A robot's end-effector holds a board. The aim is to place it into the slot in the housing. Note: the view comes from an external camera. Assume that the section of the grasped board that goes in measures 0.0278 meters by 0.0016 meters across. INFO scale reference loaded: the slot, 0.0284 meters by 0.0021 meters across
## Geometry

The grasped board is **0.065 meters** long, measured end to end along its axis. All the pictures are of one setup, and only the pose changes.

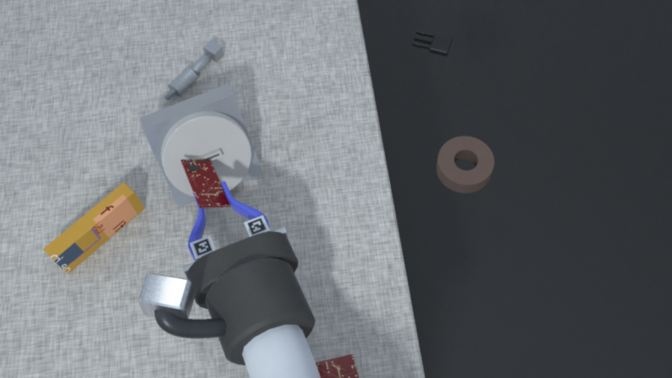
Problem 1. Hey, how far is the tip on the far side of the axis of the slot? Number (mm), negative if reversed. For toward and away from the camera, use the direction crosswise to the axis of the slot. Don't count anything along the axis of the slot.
-5.2
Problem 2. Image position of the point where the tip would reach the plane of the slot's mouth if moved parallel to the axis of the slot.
x=195, y=158
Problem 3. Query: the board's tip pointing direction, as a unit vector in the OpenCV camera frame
[-0.39, -0.64, 0.66]

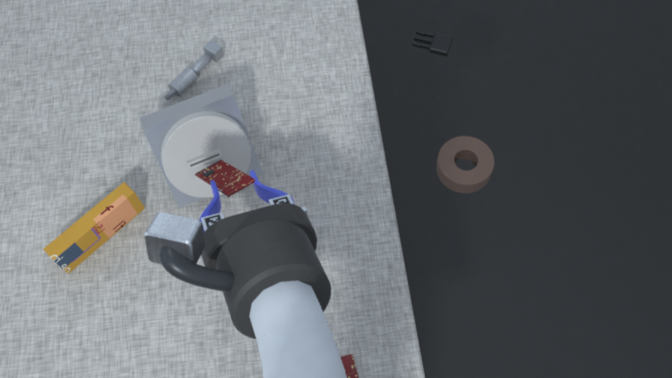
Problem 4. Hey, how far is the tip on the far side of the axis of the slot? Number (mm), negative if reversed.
0.0
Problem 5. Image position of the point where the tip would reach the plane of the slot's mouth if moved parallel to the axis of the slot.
x=204, y=160
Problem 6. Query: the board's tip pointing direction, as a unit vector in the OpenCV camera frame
[-0.58, -0.29, 0.76]

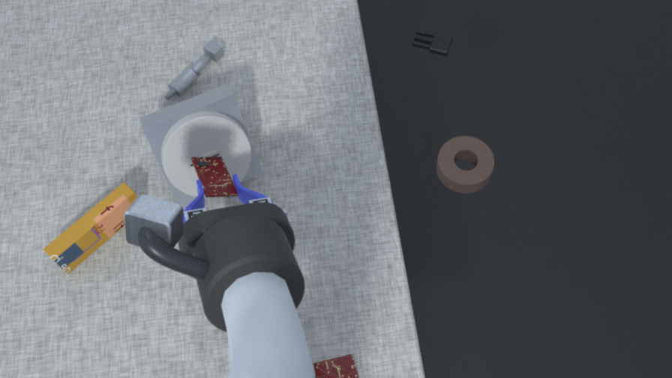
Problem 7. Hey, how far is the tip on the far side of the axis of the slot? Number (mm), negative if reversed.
-3.6
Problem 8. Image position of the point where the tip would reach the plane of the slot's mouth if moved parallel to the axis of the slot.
x=205, y=155
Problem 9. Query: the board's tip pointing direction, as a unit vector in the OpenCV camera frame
[-0.35, -0.54, 0.77]

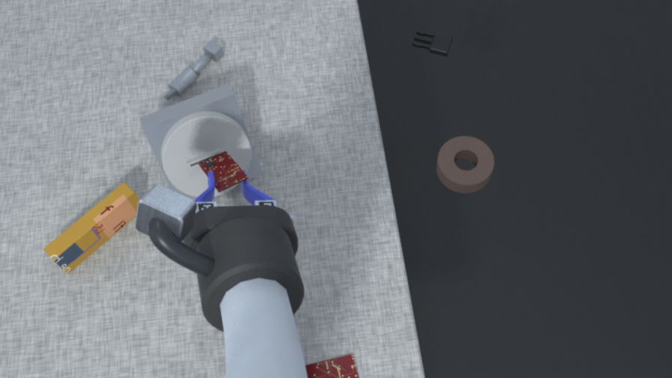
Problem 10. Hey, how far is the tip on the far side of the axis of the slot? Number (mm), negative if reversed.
-0.7
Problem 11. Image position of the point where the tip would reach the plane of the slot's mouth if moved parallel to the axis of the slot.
x=211, y=156
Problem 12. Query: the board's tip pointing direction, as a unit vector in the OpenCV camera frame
[-0.42, -0.39, 0.82]

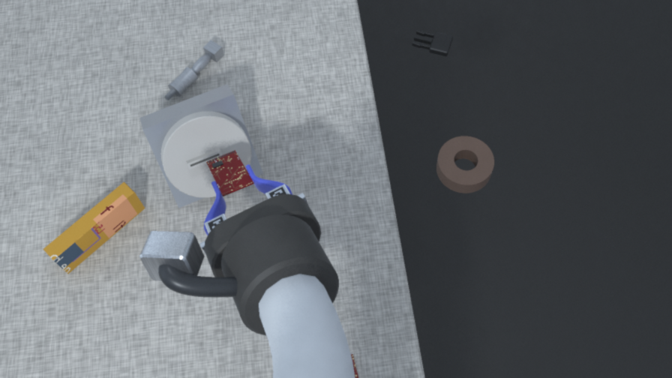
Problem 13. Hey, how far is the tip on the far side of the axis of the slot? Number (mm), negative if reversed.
-5.4
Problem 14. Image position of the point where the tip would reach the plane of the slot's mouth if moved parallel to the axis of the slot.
x=217, y=148
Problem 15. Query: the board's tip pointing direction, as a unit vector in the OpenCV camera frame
[-0.35, -0.46, 0.82]

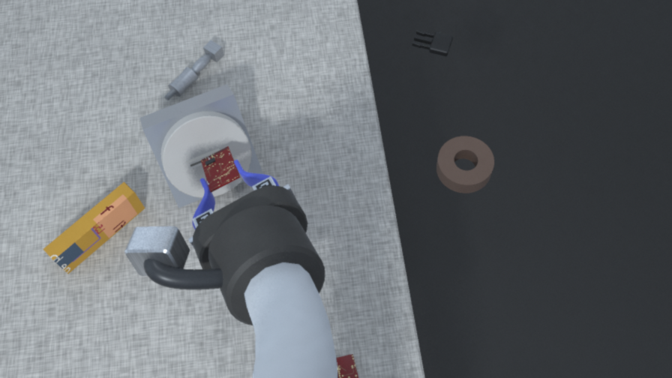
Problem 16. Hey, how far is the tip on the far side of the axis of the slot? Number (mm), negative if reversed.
-6.0
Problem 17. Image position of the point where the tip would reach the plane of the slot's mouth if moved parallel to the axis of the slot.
x=213, y=150
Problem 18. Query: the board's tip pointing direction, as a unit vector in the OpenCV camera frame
[-0.28, -0.44, 0.86]

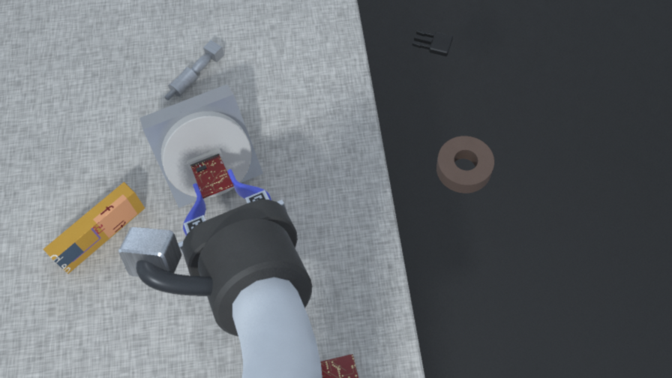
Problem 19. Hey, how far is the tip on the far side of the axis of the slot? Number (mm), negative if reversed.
0.0
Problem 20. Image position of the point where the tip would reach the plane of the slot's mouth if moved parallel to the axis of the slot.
x=204, y=160
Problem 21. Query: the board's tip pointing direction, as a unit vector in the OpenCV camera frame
[-0.32, -0.43, 0.85]
